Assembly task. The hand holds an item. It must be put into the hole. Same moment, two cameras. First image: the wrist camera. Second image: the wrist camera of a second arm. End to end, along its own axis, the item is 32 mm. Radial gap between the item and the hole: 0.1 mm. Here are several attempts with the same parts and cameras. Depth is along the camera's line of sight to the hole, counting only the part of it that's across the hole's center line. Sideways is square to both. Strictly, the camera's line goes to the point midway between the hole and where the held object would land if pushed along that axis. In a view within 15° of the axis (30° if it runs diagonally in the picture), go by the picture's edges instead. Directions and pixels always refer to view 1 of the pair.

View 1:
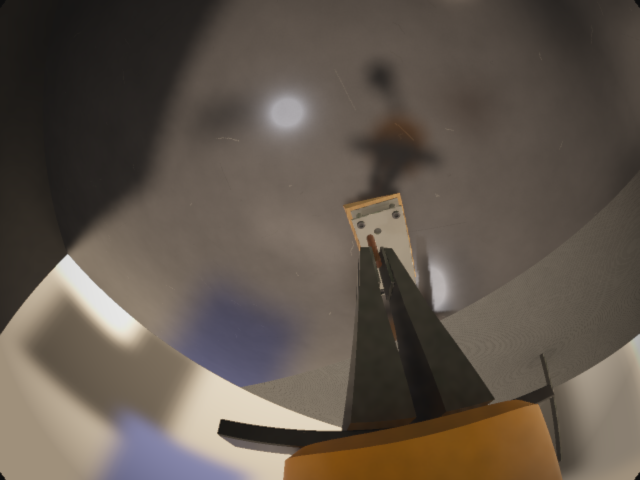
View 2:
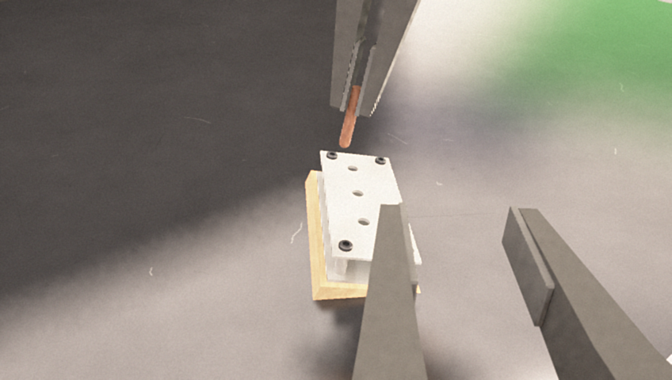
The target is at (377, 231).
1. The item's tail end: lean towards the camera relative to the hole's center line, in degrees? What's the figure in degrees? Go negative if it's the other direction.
1
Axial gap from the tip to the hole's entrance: 9.5 mm

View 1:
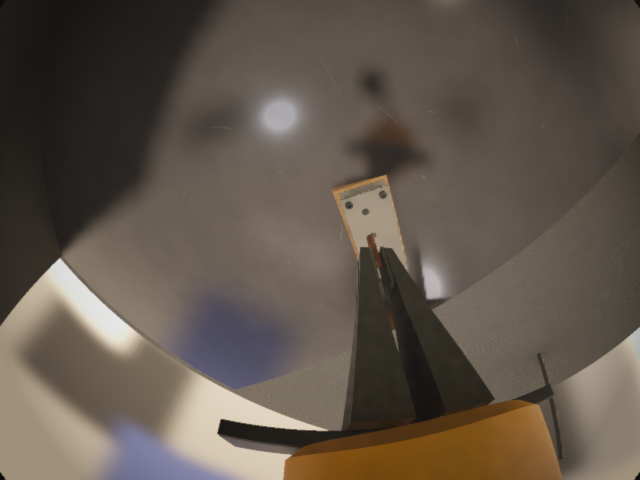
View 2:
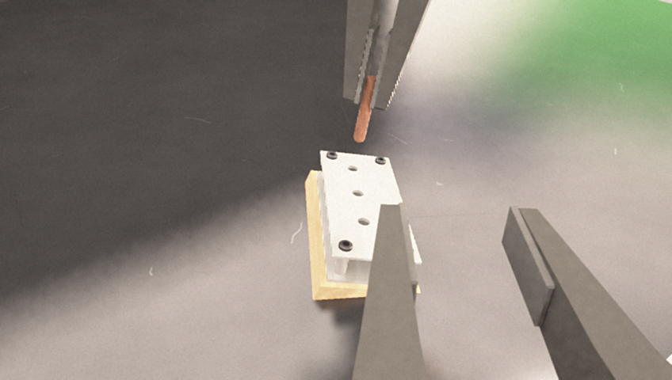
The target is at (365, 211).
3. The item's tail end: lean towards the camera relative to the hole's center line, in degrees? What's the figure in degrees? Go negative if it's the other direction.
0
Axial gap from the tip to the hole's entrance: 20.4 mm

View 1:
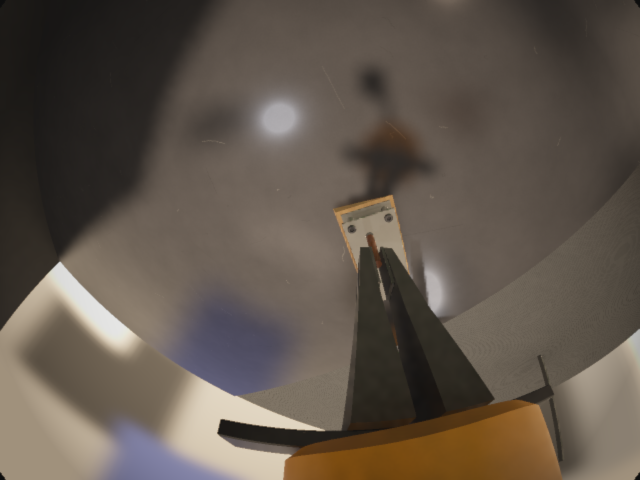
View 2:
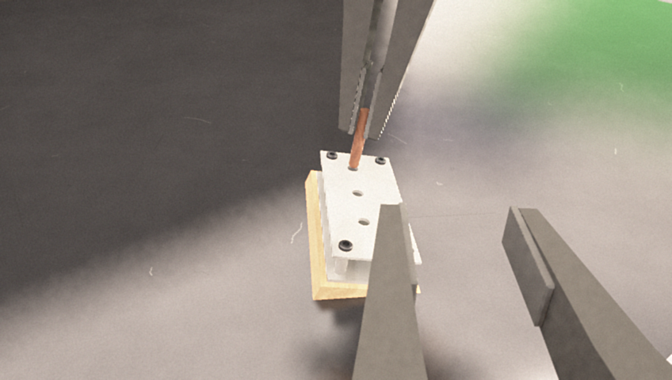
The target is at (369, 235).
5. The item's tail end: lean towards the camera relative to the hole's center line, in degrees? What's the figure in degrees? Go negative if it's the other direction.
0
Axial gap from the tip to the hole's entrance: 0.7 mm

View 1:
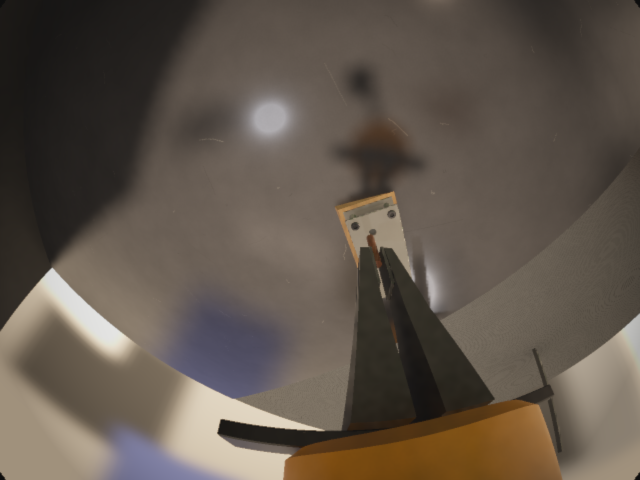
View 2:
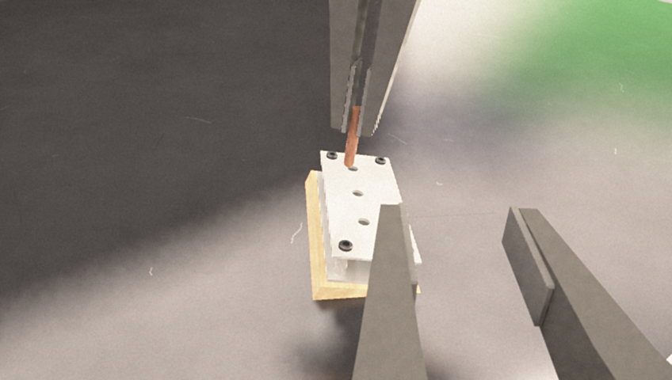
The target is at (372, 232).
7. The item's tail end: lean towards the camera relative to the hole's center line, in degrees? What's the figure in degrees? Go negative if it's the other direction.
1
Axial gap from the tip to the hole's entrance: 1.5 mm
